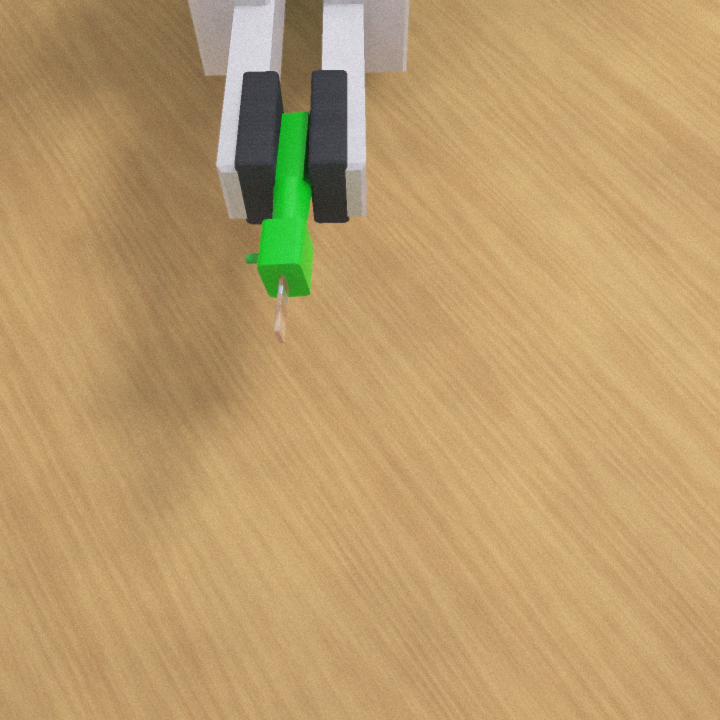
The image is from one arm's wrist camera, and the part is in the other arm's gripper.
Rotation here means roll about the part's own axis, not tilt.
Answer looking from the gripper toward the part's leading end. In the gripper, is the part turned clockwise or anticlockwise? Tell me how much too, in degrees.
clockwise, 7°
